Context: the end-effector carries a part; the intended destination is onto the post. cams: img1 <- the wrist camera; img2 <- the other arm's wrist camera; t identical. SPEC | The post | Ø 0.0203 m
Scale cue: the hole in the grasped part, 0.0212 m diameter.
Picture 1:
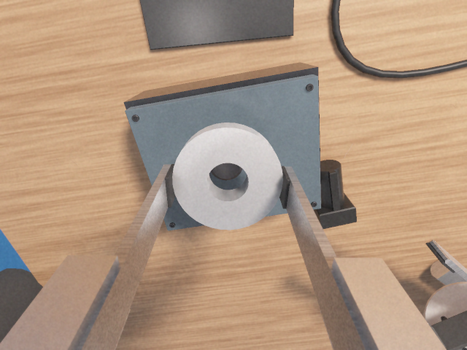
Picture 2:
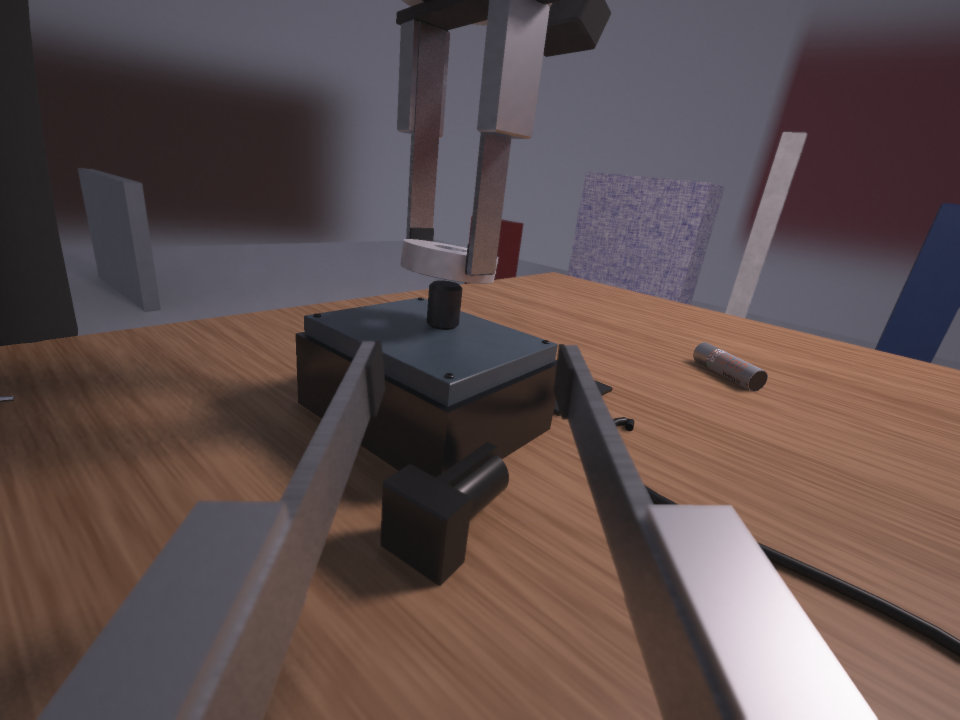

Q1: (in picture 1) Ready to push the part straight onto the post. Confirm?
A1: No. Swing the part's back end 6° farther from the camera, pivoting on its leading end. Move the part 1 mm left and 1 mm closer to the camera. Then push it straight on.
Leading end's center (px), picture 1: [228, 172]
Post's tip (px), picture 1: [225, 166]
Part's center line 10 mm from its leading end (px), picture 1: [227, 179]
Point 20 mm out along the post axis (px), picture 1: [225, 182]
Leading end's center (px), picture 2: [447, 272]
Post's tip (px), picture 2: [446, 283]
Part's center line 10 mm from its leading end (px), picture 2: [450, 256]
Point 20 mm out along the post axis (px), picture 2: [449, 250]
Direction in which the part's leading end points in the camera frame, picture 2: [-0.19, 0.94, 0.30]
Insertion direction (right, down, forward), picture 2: [-0.11, 0.92, 0.36]
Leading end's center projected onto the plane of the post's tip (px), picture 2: [446, 284]
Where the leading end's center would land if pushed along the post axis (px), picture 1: [228, 167]
